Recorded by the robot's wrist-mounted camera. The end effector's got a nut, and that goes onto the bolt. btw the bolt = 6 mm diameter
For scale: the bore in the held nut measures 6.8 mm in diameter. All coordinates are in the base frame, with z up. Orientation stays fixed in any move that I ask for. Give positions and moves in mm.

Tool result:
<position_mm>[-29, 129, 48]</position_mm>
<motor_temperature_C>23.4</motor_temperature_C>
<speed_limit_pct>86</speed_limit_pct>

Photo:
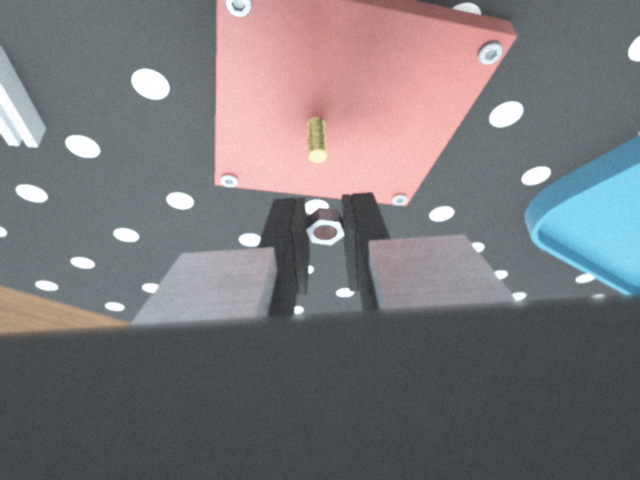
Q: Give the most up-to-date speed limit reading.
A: 86%

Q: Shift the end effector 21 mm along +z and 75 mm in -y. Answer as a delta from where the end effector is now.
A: [0, -75, 21]
